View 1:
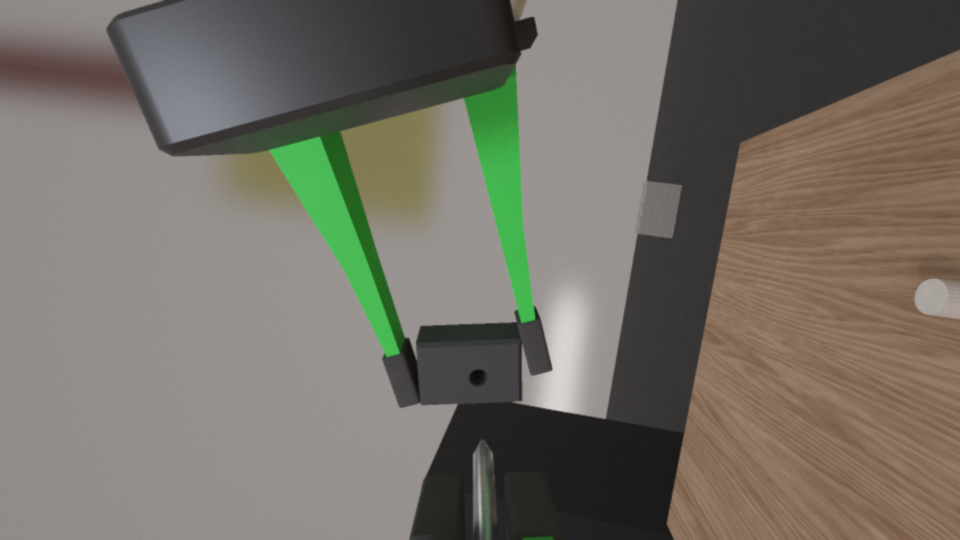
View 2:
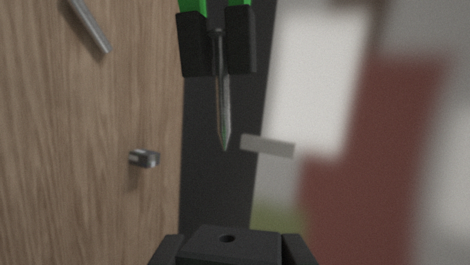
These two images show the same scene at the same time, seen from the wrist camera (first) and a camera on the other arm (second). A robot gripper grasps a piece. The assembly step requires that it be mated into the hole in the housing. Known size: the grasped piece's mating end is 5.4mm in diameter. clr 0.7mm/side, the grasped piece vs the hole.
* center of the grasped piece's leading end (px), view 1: (482,440)
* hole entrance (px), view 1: (478,378)
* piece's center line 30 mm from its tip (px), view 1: (485,512)
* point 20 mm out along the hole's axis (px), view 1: (479,409)
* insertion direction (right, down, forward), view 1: [-0.02, -0.28, 0.96]
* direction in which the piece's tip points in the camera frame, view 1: [-0.01, -0.15, 0.99]
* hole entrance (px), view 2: (226,237)
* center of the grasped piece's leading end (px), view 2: (224,150)
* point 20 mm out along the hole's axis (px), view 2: (226,191)
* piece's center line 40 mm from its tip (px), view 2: (221,52)
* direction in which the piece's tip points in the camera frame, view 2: [0.03, 0.99, 0.12]
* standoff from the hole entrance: 37 mm
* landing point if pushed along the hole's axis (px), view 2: (224,239)
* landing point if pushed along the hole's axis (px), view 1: (480,375)

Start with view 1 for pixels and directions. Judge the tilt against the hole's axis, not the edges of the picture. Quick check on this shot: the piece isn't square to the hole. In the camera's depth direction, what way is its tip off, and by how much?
Away from the camera, 7°

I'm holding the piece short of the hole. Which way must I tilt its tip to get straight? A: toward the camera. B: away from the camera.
A
